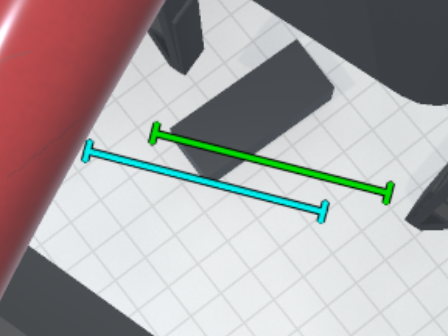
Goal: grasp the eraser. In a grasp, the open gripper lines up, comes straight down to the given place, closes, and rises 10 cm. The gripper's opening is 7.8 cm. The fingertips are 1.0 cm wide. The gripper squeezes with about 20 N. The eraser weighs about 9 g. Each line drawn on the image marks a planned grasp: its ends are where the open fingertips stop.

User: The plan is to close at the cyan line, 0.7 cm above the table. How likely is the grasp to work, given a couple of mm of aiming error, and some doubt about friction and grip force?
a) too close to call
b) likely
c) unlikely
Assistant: c
